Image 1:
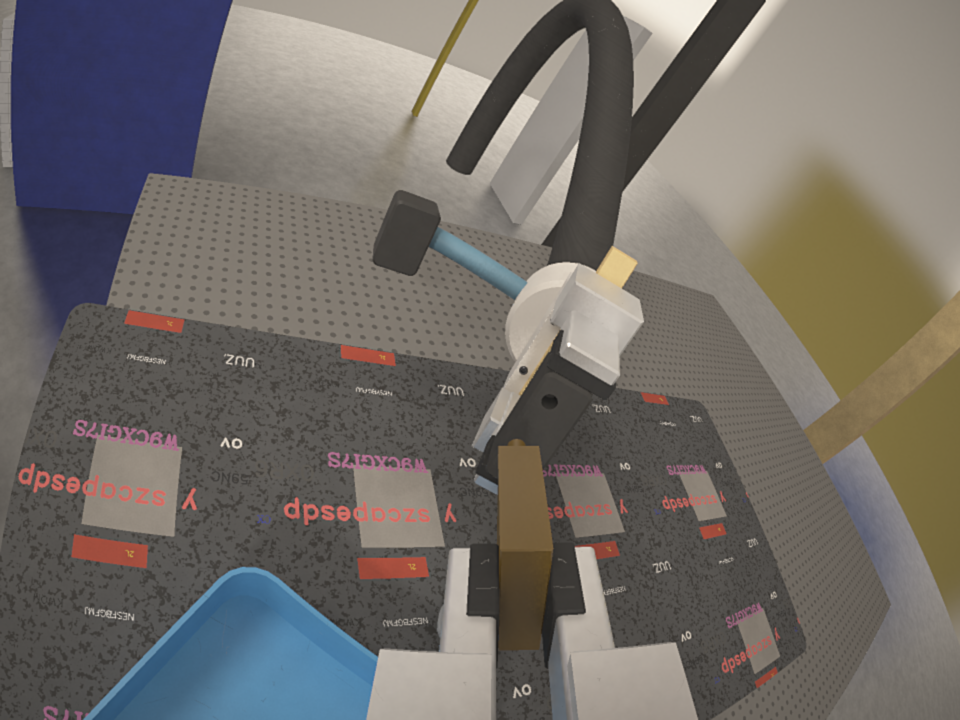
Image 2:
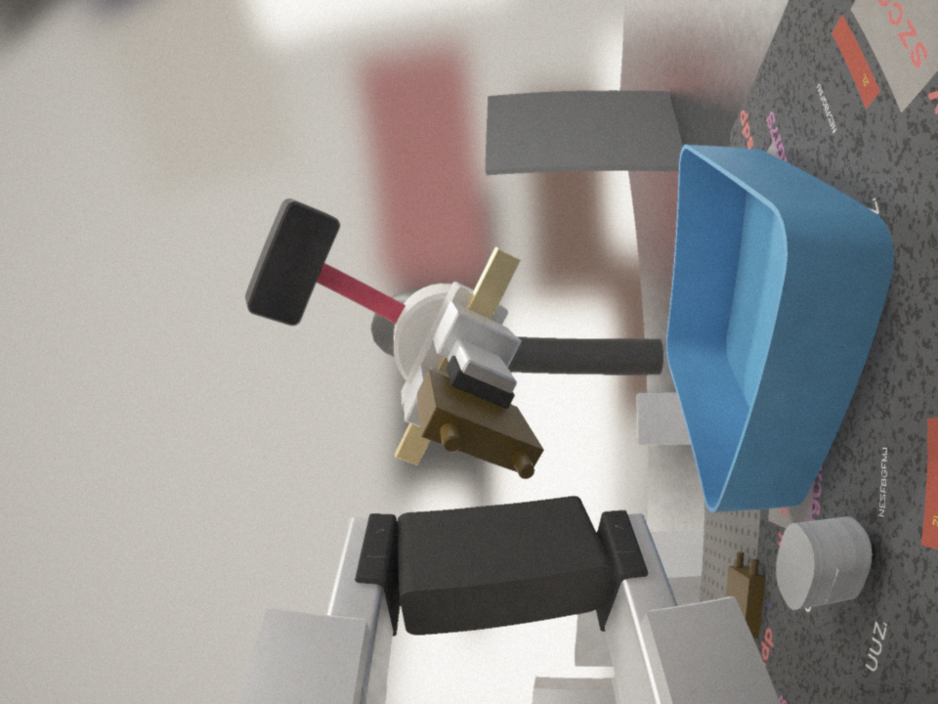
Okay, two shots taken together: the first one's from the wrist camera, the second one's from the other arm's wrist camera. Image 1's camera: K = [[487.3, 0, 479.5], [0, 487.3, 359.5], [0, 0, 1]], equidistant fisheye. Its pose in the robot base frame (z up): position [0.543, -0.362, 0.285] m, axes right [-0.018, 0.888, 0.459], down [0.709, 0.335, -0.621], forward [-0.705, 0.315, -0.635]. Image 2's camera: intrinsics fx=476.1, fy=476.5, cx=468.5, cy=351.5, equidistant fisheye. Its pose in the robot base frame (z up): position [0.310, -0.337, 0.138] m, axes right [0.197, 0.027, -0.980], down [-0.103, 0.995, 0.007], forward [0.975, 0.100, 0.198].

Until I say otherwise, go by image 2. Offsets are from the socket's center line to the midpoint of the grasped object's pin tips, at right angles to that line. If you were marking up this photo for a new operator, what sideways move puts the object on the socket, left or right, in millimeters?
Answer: Left, 6.0 mm
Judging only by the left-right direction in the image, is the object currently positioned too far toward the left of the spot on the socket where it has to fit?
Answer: No
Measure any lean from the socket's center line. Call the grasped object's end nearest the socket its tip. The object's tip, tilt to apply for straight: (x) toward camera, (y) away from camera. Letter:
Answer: y
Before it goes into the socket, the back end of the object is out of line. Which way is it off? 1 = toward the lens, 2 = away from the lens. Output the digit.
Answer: 2
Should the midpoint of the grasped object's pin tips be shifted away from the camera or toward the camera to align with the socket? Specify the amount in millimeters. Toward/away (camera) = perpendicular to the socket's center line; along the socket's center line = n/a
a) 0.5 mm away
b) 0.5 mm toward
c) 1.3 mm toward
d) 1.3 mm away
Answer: c
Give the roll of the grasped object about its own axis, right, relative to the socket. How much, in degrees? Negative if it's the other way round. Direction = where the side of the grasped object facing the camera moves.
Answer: 27.7
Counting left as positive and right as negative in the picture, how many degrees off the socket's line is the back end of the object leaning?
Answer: 2.3°
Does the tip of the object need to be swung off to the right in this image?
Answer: No.
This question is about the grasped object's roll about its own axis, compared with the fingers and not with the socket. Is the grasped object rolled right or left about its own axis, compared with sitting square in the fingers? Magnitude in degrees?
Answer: 0.0°
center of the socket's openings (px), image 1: x=530, y=430
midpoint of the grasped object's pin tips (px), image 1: x=515, y=479
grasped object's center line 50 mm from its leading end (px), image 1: x=521, y=593
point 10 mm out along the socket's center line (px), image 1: x=528, y=442
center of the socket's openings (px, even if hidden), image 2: x=485, y=519
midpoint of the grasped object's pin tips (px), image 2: x=490, y=459
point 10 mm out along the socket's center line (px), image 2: x=480, y=496
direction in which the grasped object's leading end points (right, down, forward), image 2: [0.14, 0.27, -0.95]
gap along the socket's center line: 27.1 mm
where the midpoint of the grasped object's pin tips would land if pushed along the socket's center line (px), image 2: x=507, y=517
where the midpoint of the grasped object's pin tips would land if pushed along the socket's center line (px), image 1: x=522, y=442
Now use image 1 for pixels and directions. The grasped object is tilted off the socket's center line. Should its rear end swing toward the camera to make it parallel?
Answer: yes
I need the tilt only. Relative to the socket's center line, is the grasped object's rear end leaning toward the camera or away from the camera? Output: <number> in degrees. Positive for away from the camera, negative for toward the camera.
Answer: 3.2
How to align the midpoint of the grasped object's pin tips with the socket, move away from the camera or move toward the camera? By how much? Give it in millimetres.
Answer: toward, 5.8 mm
